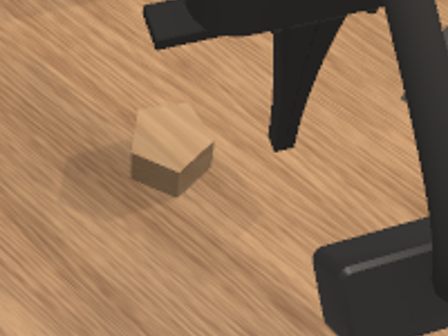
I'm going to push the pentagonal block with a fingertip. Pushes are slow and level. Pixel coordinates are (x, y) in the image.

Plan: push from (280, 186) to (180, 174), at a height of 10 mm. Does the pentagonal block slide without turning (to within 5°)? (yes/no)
no
